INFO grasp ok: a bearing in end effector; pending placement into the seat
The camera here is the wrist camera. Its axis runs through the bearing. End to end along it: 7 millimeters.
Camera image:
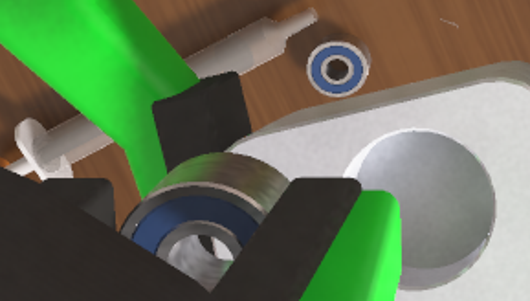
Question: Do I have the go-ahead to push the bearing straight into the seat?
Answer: Not yet. Tilt the bearing's rear end 13° up in the image, pivoting on its leading end. Shift the bearing 17.7 mm right and 0.9 mm down in the image. Then guide it straight in.
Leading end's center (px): (228, 230)
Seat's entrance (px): (415, 209)
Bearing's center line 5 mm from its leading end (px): (210, 253)
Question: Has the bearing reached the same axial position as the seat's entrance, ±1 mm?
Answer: No
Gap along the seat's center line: 12.8 mm
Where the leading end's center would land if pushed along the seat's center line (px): (266, 202)
